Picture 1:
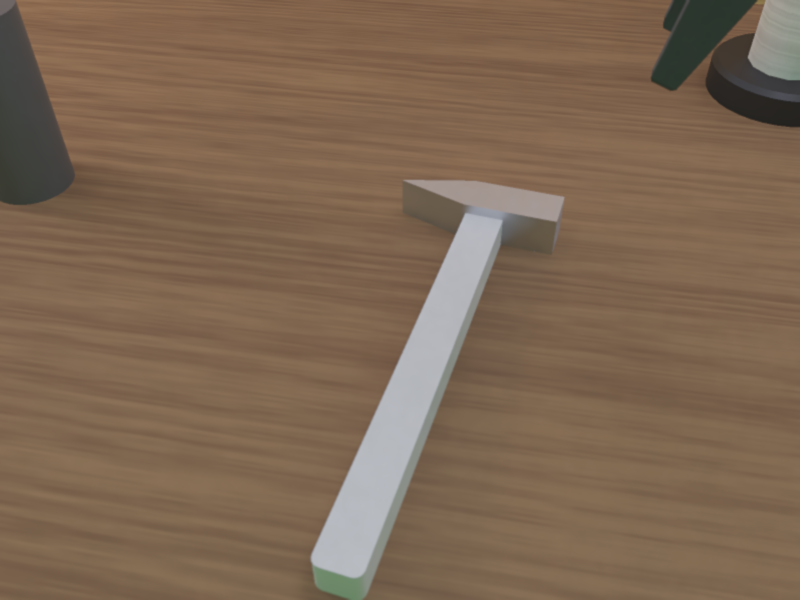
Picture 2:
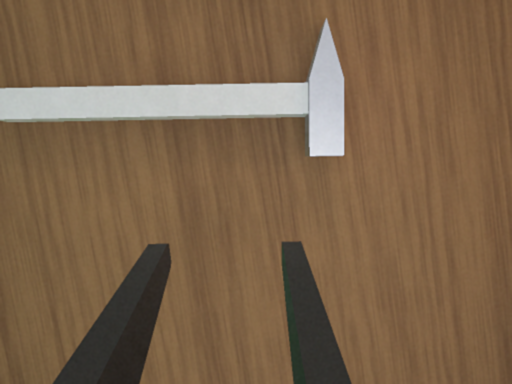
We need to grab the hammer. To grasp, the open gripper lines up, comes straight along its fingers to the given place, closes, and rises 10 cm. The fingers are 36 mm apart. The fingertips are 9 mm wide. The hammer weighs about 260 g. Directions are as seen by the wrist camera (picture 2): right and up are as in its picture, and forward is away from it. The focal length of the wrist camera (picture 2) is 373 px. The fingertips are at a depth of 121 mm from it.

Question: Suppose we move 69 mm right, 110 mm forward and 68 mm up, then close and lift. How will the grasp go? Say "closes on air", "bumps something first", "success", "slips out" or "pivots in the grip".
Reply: bumps something first

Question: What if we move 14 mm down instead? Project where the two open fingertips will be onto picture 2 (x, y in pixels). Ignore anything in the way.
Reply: [170, 295] and [281, 293]

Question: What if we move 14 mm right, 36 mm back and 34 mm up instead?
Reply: [194, 128] and [353, 126]

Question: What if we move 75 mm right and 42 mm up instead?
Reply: [400, 124] and [511, 122]

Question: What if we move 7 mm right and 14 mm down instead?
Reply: [191, 295] and [302, 293]

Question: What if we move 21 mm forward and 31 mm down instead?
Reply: [183, 325] and [277, 323]

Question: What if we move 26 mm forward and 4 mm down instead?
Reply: [185, 252] and [277, 250]
